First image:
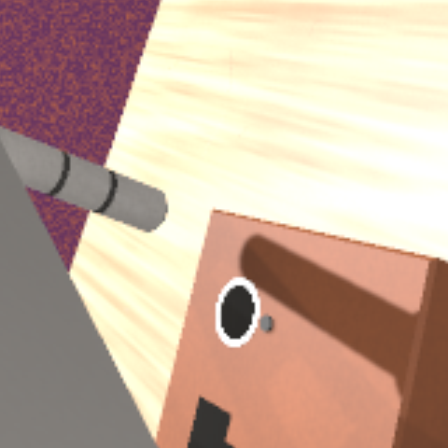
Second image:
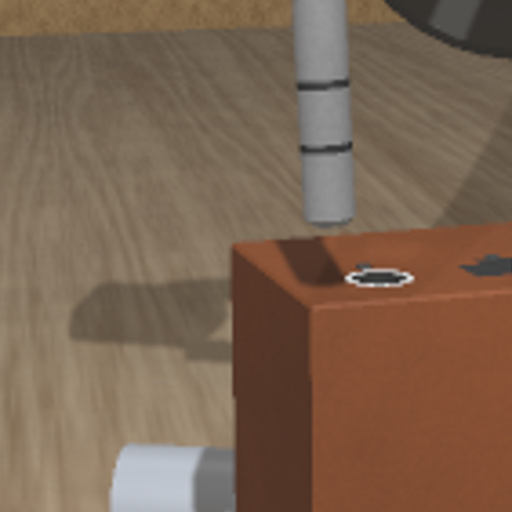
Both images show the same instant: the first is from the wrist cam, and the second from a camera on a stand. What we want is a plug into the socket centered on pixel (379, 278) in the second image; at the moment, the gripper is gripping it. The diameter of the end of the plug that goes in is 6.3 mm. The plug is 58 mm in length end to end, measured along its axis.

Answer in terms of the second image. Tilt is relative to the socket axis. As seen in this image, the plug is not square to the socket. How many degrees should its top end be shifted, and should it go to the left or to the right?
3 degrees, to the right

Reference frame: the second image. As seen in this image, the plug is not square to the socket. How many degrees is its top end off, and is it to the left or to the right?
3 degrees, to the left

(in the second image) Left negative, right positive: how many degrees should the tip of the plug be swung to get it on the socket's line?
-3°

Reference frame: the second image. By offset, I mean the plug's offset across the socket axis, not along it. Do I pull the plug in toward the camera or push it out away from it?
Push it out away from the camera, 11 mm.

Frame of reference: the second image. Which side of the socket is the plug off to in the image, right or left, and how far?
Left, 6 mm

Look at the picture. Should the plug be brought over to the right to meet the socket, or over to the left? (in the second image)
right

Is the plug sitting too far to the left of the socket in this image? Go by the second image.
Yes
